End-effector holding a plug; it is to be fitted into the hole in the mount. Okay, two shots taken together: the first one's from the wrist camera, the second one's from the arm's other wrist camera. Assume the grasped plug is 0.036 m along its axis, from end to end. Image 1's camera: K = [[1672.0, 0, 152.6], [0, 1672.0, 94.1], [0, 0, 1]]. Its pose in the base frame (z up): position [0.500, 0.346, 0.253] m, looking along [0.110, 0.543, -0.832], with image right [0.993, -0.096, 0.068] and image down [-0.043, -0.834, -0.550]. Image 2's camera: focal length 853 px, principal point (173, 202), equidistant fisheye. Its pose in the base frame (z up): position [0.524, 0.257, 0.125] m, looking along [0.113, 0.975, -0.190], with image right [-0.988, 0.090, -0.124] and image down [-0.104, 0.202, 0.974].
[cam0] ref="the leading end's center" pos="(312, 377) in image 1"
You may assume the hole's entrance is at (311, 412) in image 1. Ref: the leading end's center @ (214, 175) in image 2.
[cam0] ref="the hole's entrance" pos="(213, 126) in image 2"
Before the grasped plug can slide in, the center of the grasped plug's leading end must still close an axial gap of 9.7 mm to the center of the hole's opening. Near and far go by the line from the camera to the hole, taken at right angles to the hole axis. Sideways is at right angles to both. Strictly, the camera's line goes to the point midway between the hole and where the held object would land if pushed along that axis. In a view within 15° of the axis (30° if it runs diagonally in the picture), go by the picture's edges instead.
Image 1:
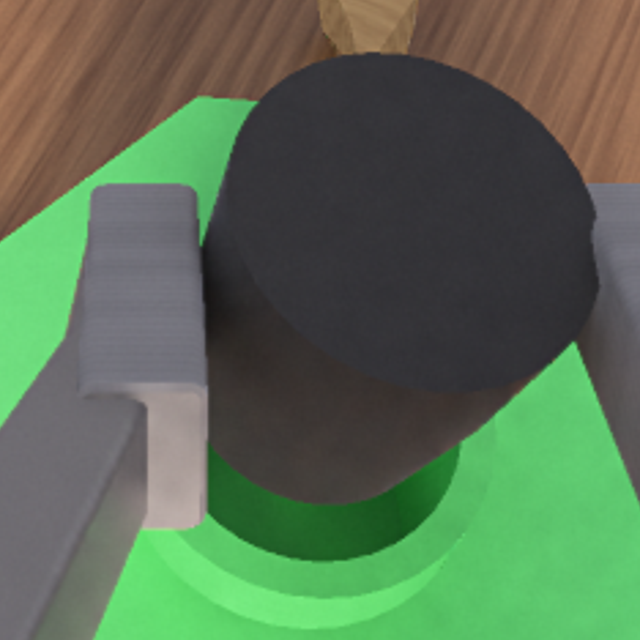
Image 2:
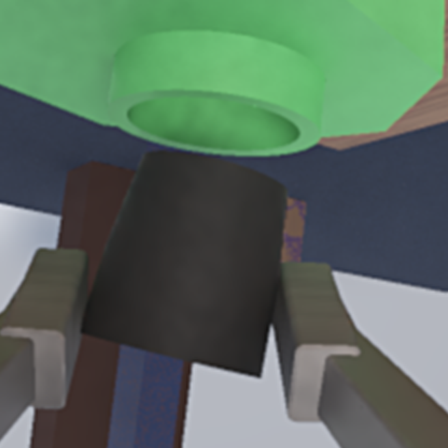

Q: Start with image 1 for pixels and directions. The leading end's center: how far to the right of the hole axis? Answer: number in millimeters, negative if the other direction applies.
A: -1.3

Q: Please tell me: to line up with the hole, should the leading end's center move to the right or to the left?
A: right

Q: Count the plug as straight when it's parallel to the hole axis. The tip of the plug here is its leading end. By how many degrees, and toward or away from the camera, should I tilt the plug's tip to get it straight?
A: 4 degrees, away from the camera.

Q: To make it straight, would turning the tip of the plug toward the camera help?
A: No

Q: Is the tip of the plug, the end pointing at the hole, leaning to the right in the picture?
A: No
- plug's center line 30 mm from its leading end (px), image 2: (176, 327)
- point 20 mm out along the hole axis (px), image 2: (201, 226)
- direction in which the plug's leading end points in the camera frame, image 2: [0.25, -0.96, 0.16]
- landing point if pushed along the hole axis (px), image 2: (220, 127)
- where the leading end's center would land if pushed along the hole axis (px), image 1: (299, 412)

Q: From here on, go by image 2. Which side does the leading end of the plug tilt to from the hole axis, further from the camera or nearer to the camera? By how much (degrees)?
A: nearer, 1°

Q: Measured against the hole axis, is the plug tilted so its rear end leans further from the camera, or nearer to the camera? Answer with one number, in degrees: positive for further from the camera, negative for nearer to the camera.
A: 1
